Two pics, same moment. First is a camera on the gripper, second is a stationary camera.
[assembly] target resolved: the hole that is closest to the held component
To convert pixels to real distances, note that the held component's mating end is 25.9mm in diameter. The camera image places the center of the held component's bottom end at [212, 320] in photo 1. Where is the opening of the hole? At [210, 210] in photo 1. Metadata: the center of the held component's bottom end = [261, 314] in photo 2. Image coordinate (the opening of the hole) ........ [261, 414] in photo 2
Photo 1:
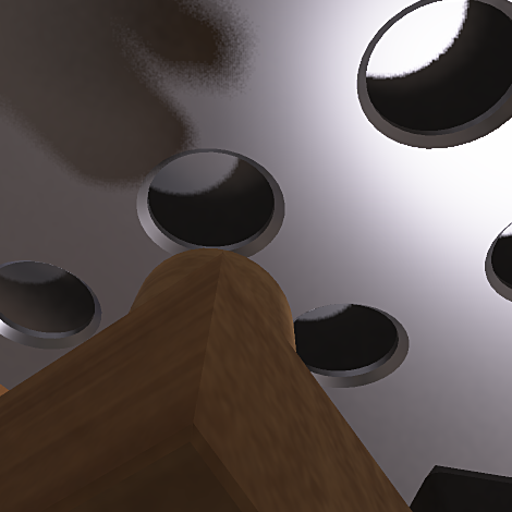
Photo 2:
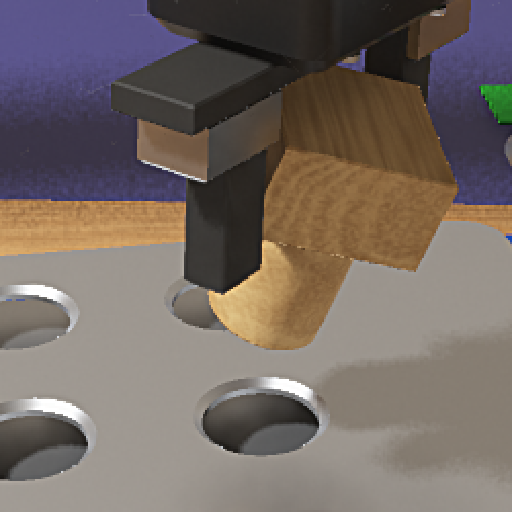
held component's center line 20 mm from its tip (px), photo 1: [197, 407]
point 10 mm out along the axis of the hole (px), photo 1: [208, 244]
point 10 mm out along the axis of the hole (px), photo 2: [261, 377]
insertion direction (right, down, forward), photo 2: [-0.03, 0.91, 0.40]
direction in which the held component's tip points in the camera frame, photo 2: [-0.38, 0.80, 0.45]
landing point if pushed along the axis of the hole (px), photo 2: [259, 418]
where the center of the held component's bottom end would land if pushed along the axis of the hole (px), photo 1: [216, 208]

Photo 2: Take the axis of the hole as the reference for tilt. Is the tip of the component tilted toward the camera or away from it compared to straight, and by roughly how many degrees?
Away from the camera, 6°

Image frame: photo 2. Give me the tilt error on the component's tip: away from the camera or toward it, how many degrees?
Away from the camera, 6°

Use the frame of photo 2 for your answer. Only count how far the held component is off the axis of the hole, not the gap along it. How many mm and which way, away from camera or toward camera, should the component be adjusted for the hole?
1.4 mm away from the camera.

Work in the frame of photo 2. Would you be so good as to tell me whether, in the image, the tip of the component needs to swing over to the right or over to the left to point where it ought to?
It needs to swing 20° over to the right.
